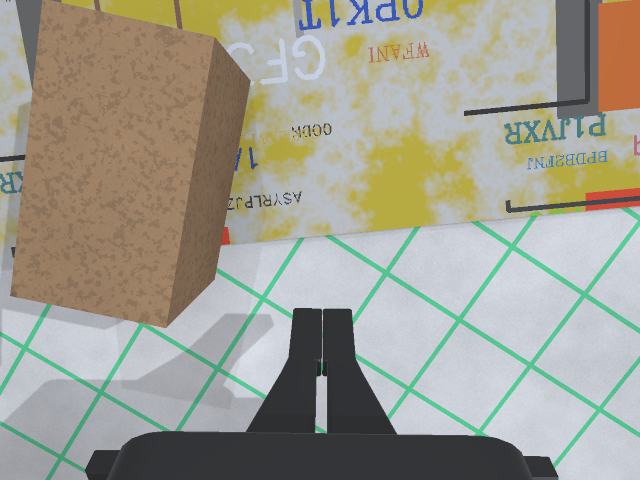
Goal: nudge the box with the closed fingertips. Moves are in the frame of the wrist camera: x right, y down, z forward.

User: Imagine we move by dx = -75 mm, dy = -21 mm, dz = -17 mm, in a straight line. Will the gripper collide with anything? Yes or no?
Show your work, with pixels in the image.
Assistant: Path of the gripper's tip: (322, 315) to (87, 259)
Height above the table: 41 mm to 55 mm
After 39 mm, a finger hits the box at (184, 283).
Answer: Yes
